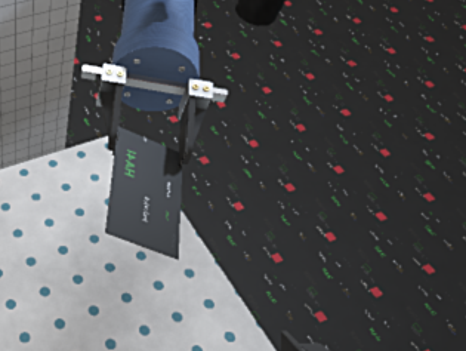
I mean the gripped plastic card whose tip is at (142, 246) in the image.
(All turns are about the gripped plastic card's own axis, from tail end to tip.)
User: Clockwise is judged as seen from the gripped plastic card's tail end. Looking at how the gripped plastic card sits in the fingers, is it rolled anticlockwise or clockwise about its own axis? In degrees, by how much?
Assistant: Anticlockwise, 19°
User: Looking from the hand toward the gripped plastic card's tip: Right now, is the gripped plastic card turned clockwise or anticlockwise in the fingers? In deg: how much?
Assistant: Anticlockwise, 19°
